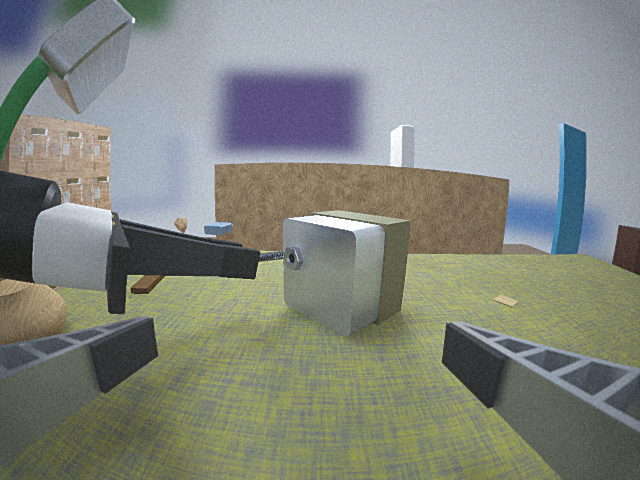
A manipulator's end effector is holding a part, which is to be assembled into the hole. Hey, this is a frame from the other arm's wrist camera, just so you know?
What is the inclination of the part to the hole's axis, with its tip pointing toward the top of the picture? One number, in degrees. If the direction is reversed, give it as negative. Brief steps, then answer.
Tip at [282, 254]
10 mm back along its center line: [270, 256]
If it were straight, that would be at [270, 257]
The difference has a component of 1.1 px toward the top of the picture
At about 1.47 px/mm, that's 1.1 / 1.47 = 0.7 mm
Its rear end leans asin(0.7 / 10) = 4° that way, so its tip points toward the bottom of the picture
Final answer: -4
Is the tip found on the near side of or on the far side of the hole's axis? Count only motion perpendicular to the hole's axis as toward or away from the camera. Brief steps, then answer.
Tip at [282, 254], hole at [290, 258]
Gap along the axis ≈ 2.8 mm
Pushed straight in, it lands at [285, 254]
Its miss has a component of 3.3 px to the far side
Scale that way ≈ 0.83 px/mm
Offset = 3.3 / 0.83 = 4.0 mm
Final answer: Far side
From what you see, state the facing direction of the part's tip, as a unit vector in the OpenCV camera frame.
[0.77, -0.07, 0.64]
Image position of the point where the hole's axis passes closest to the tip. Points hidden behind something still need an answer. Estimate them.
[287, 259]
